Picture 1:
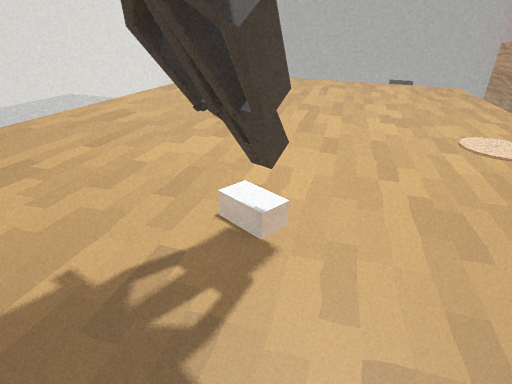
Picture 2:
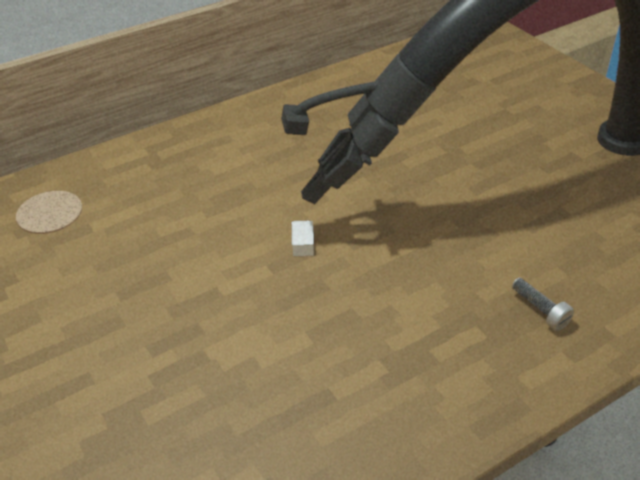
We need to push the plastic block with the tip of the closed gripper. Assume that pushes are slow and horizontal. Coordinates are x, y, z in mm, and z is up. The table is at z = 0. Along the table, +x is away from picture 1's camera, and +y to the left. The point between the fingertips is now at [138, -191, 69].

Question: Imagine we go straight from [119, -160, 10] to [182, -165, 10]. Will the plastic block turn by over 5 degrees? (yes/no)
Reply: yes
